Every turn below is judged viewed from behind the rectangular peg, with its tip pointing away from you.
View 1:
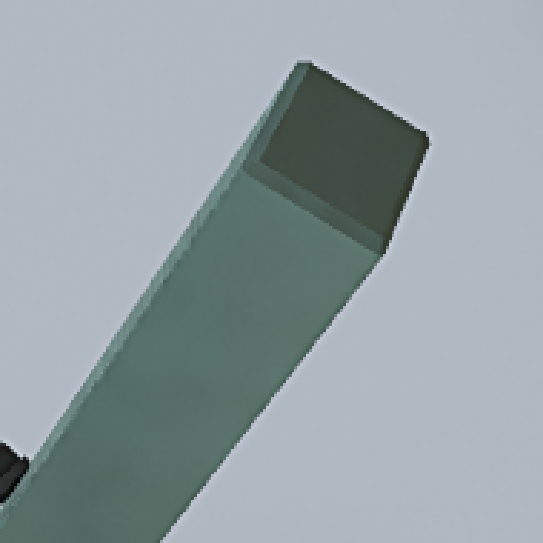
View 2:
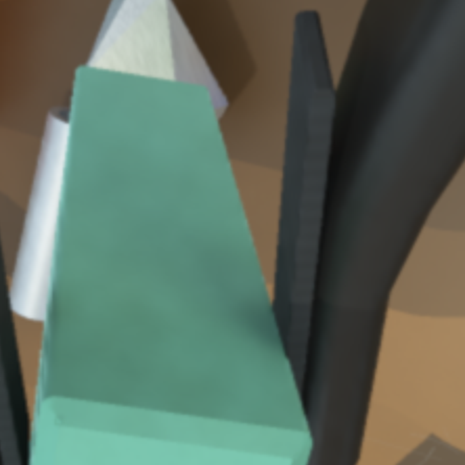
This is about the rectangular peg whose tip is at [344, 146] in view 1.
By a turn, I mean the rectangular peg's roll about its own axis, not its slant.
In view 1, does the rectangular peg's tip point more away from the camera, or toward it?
toward
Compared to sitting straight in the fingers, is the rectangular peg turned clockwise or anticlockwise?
clockwise
